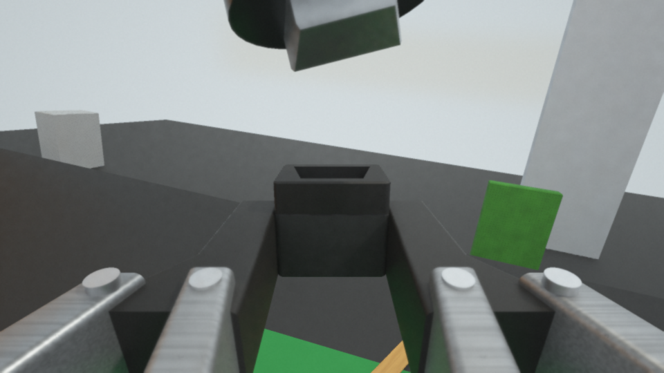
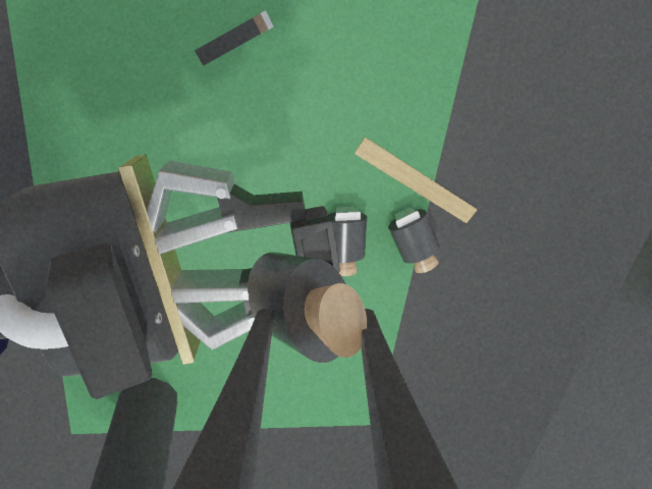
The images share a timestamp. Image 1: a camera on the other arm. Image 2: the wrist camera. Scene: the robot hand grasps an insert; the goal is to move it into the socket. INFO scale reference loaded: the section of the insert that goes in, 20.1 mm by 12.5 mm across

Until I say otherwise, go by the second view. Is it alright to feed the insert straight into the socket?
No. Tilt the insert's tail end 21 degrees to the left and 14 degrees further from the camera, pivoting on its leading end. Move the insert 22.6 mm to the right and 1.7 mm nearer to the camera. Then push it straight in.
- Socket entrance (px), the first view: [332, 172]
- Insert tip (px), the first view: [347, 40]
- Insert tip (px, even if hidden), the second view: [272, 293]
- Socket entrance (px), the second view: [317, 251]
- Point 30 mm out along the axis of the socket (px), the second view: [327, 279]
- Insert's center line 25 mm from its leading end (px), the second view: [297, 302]
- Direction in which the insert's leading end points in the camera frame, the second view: [-0.45, -0.05, 0.89]
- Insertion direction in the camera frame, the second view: [-0.16, -0.37, 0.92]
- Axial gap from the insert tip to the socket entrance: 26.6 mm
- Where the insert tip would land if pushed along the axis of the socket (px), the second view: [269, 266]
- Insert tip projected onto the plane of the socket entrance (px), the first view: [345, 201]
